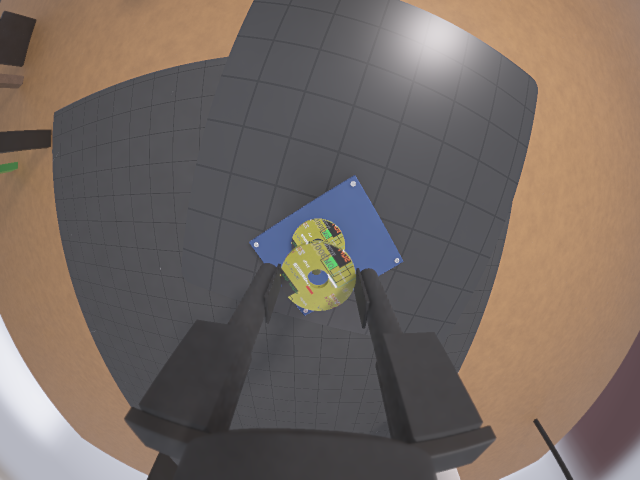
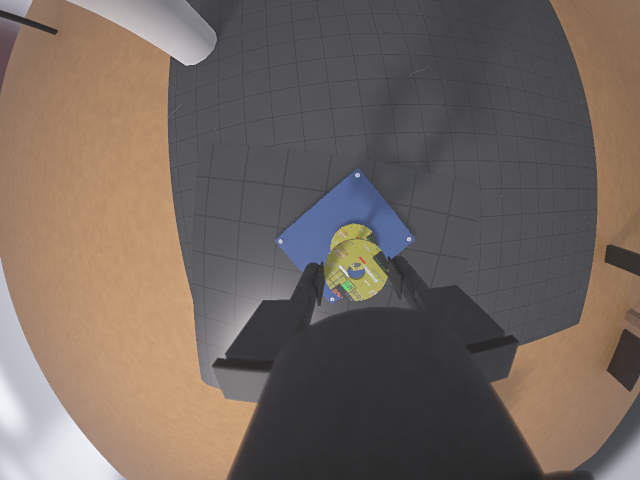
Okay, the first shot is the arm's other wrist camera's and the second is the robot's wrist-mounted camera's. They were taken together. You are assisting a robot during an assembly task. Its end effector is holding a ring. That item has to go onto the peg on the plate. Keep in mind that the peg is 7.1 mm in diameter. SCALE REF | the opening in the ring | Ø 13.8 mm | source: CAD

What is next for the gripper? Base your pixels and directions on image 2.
It's lined up and straight, so slide it straight on.
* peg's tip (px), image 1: (316, 270)
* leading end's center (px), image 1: (318, 275)
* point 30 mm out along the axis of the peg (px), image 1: (314, 291)
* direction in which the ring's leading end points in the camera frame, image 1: [0.02, -0.30, 0.96]
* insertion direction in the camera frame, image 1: [0.02, -0.30, 0.95]
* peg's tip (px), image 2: (357, 263)
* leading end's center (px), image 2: (356, 269)
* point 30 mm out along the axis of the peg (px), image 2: (359, 275)
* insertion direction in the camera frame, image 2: [0.09, -0.20, 0.98]
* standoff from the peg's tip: 10.7 mm
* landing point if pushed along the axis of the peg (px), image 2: (355, 265)
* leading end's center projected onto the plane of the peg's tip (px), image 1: (318, 269)
